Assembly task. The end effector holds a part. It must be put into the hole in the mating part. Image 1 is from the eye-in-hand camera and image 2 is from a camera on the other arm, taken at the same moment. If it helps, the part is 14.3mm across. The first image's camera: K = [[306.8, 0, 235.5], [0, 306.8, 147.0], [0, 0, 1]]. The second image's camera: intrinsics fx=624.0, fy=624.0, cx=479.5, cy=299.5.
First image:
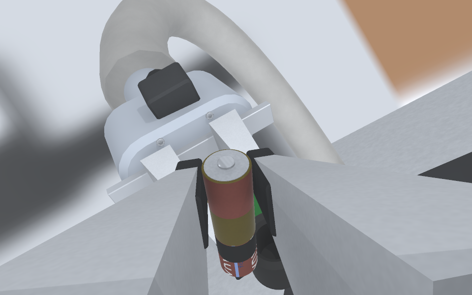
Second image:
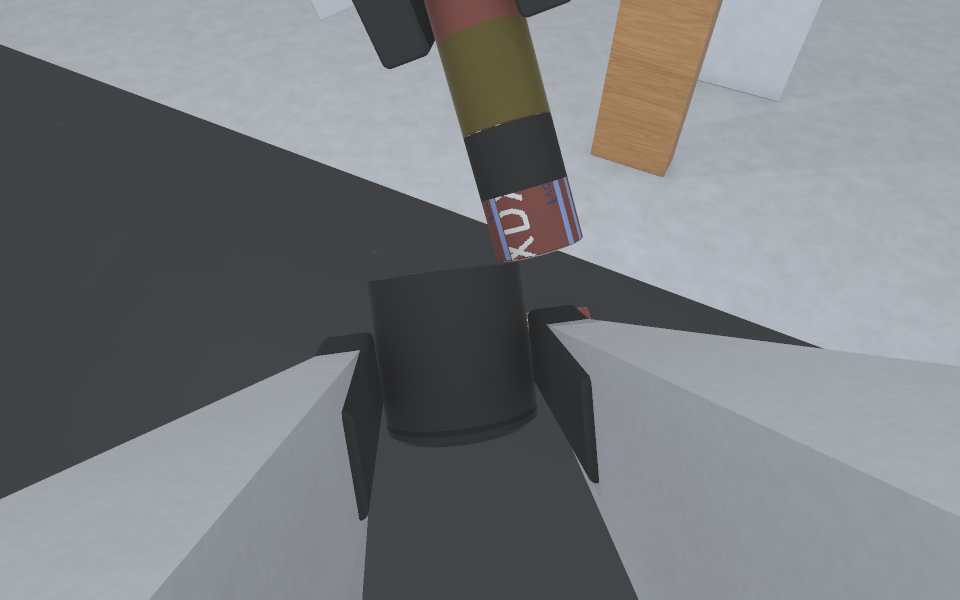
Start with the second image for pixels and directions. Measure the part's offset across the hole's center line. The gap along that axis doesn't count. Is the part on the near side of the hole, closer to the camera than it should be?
No
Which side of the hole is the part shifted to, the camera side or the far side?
The far side, 1 mm.
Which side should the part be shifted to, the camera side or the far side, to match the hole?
The camera side, 1 mm.
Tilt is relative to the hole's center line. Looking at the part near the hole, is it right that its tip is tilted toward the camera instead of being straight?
No
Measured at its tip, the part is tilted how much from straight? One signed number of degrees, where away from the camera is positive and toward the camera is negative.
+6°
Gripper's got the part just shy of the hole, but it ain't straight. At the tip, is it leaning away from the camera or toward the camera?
Away
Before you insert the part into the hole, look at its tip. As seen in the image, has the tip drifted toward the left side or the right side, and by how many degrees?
The right side, 9 degrees
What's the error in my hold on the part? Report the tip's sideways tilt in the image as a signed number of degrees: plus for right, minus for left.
9°
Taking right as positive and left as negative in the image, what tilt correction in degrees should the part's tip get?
-9°
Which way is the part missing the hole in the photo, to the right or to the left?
It's missing it to the right.
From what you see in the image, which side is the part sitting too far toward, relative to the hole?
The right
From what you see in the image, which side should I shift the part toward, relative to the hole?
The left
